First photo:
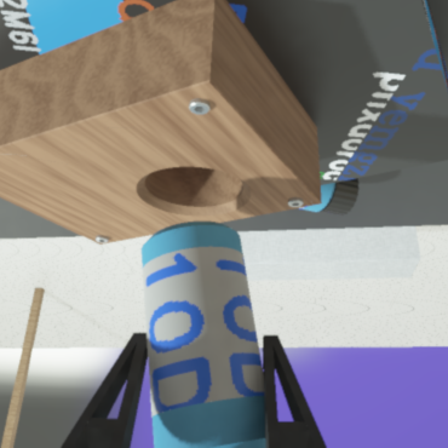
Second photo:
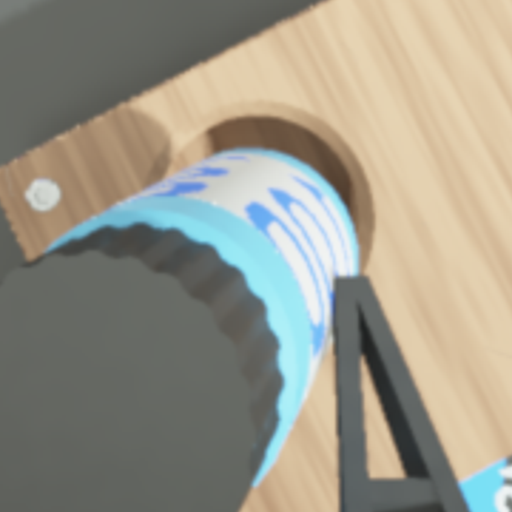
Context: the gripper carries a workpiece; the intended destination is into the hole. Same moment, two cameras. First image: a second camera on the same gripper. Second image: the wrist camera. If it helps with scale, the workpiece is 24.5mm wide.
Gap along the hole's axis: 13.0 mm
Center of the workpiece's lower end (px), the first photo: (190, 237)
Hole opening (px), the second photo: (257, 220)
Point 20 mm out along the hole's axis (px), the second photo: (254, 250)
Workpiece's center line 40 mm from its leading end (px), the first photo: (211, 415)
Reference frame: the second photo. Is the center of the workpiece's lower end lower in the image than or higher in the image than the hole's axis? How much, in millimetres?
Lower, 1.7 mm
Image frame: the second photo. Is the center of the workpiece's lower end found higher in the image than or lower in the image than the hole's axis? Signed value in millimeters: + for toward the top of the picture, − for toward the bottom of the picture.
-1.7
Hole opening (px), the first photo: (193, 193)
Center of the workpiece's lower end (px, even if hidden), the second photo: (254, 254)
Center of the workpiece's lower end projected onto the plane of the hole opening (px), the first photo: (193, 190)
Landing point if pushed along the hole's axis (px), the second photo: (255, 234)
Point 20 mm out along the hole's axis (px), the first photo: (188, 267)
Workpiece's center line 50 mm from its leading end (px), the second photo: (131, 381)
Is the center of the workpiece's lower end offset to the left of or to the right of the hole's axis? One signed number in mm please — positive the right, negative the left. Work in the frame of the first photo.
-0.1
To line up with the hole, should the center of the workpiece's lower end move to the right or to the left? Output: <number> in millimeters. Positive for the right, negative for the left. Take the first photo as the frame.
0.1
